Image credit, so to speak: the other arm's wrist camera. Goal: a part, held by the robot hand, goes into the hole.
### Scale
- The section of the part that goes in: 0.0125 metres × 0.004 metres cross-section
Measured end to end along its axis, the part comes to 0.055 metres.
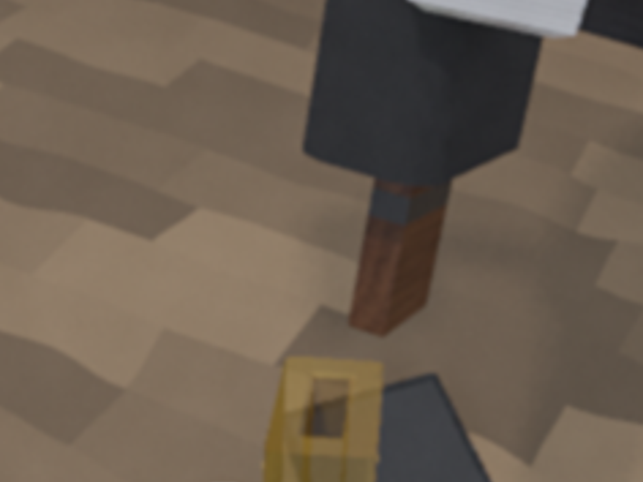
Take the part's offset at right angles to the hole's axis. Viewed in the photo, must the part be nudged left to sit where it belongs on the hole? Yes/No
Yes
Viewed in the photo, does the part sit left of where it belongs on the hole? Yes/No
No
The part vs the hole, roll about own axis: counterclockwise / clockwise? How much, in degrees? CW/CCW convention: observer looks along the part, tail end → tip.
clockwise, 22°
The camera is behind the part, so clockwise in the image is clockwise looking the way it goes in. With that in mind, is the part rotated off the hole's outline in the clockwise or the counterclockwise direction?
It's rotated off in the clockwise direction.
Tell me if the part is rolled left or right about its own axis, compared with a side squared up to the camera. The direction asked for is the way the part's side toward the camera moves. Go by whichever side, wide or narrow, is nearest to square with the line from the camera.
left
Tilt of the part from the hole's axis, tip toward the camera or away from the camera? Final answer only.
toward
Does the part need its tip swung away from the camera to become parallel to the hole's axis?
yes
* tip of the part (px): [388, 316]
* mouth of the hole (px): [328, 403]
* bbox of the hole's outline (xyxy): [302, 373, 351, 436]
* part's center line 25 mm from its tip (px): [433, 85]
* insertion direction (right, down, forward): [-0.11, 0.89, 0.44]
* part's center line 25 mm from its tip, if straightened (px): [405, 87]
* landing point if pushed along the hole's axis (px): [381, 407]
